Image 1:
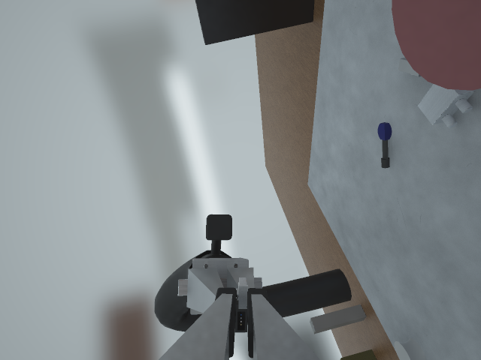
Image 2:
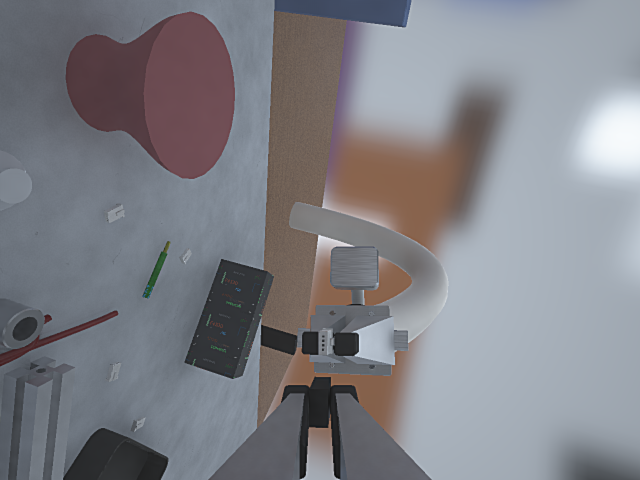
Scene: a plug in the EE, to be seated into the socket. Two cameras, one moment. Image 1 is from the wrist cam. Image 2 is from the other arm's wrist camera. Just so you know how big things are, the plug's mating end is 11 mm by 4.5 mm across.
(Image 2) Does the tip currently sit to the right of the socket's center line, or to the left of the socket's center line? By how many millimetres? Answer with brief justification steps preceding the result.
Tip at (323, 343), socket at (322, 393)
Gap along the axis ≈ 2.1 mm
Pushed straight in, it lands at (322, 343)
Its miss has a component of 0.3 px to the right
Scale that way ≈ 2.17 px/mm
Offset = 0.3 / 2.17 = 0.1 mm
Final answer: Right, 0.1 mm

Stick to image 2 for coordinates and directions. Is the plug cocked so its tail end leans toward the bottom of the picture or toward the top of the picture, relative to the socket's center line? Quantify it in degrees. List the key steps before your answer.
Tip at (323, 343)
10 mm back along its center line: (325, 341)
If it were straight, that would be at (324, 341)
The difference has a component of 0.6 px toward the bottom of the picture
At about 2.08 px/mm, that's 0.6 / 2.08 = 0.3 mm
Its tail end leans asin(0.3 / 10) = 2° that way, so its tip points toward the top of the picture
Final answer: Down, 2°

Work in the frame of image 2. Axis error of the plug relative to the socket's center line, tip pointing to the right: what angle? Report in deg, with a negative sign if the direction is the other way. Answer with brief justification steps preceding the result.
Tip at (323, 343)
10 mm back along its center line: (325, 341)
If it were straight, that would be at (324, 341)
The difference has a component of 1.5 px to the right
At about 2.0 px/mm, that's 1.5 / 2.0 = 0.8 mm
Its tail end leans asin(0.8 / 10) = 5° that way, so its tip points to the left
Final answer: -5

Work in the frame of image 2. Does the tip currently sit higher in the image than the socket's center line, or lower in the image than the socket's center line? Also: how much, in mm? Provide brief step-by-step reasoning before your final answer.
Tip at (323, 343), socket at (322, 393)
Gap along the axis ≈ 2.1 mm
Pushed straight in, it lands at (322, 343)
Its miss has a component of 49.7 px toward the top of the picture
Scale that way ≈ 2.29 px/mm
Offset = 49.7 / 2.29 = 21.7 mm
Final answer: Higher, 21.7 mm

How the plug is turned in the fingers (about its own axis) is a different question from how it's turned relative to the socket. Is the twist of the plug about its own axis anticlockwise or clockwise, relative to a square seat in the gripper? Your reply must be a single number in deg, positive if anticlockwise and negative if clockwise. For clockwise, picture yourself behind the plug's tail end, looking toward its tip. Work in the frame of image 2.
0
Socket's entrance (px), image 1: (241, 320)
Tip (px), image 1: (242, 286)
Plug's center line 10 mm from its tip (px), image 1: (242, 292)
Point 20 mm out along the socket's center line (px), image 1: (244, 338)
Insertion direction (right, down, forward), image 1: [-0.10, 0.06, 0.99]
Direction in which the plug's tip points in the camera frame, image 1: [-0.02, 0.04, 1.00]
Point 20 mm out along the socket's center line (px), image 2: (325, 383)
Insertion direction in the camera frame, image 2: [-0.07, -0.19, -0.98]
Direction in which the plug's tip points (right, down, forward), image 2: [-0.15, -0.21, -0.97]
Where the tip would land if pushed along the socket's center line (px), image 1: (242, 285)

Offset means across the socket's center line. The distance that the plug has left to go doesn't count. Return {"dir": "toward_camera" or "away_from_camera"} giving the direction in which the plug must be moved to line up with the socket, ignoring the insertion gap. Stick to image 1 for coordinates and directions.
{"dir": "away_from_camera"}

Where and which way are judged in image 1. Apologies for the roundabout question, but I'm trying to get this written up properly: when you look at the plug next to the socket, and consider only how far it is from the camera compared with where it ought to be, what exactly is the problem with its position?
It's too close to the camera
